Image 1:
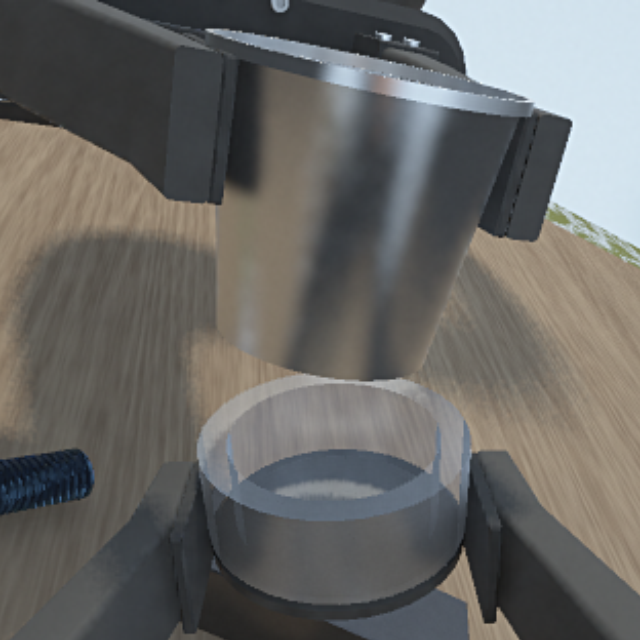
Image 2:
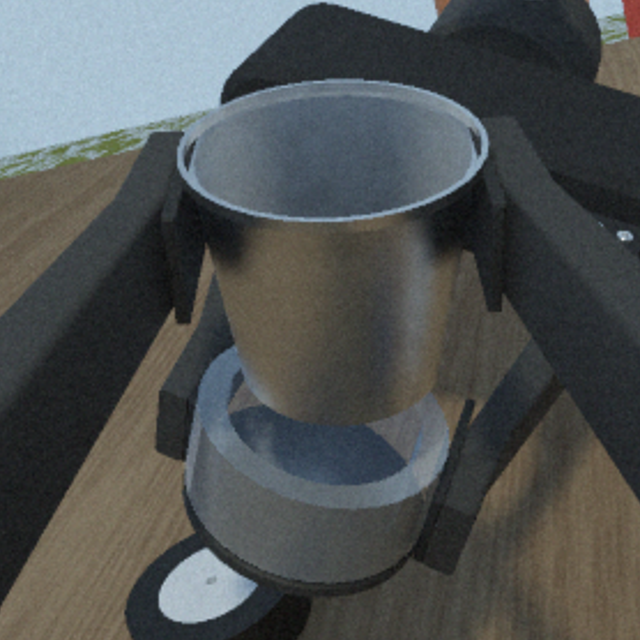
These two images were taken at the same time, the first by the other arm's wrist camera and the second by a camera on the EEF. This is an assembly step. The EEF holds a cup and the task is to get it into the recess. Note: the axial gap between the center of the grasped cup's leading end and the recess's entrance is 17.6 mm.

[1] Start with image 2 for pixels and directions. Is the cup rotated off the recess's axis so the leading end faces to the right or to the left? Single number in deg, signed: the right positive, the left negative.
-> 14
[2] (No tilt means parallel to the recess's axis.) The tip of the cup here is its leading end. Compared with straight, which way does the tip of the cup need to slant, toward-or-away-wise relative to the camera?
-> Toward the camera
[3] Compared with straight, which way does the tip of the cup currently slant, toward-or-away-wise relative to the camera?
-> Away from the camera
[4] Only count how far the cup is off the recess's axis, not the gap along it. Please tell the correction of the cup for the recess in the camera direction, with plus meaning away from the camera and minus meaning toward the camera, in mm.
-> +5.0 mm
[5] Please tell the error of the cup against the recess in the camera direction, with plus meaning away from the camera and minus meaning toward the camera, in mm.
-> -5.0 mm
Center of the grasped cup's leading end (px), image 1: [322, 337]
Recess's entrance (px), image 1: [333, 436]
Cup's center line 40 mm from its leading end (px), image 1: [367, 90]
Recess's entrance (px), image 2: [325, 410]
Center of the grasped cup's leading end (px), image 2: [342, 354]
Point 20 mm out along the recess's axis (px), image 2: [346, 327]
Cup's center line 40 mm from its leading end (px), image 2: [332, 160]
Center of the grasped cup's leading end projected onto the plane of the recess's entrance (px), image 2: [323, 427]
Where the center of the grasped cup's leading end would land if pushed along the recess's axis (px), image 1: [326, 422]
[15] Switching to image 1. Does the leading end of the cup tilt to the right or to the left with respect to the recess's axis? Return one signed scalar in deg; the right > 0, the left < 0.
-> -13
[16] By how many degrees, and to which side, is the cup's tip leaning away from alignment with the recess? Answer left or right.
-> 13 degrees, left
